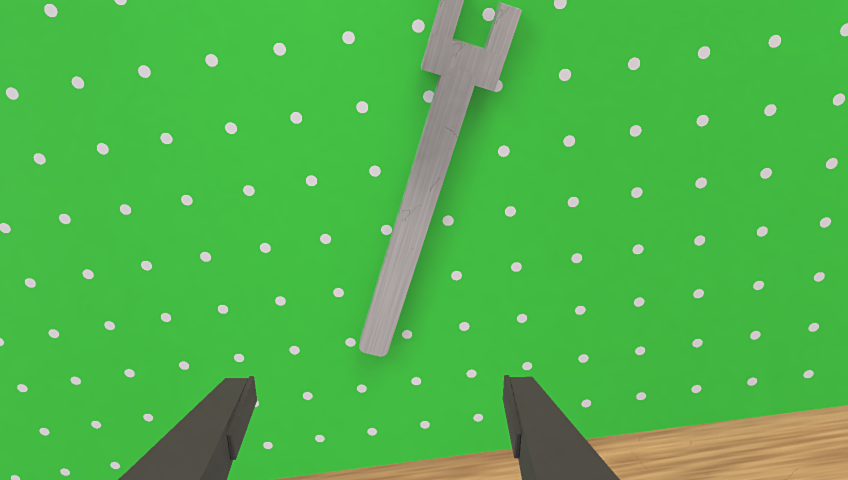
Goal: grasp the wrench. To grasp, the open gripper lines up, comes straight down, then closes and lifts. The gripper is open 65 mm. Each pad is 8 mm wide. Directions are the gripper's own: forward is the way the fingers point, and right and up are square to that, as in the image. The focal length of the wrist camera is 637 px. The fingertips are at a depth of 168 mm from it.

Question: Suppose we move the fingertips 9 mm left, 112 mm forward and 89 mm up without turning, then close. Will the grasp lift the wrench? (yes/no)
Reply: no

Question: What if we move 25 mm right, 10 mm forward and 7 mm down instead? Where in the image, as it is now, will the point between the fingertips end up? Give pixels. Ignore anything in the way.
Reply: [470, 385]

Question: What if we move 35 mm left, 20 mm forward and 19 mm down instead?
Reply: [269, 398]
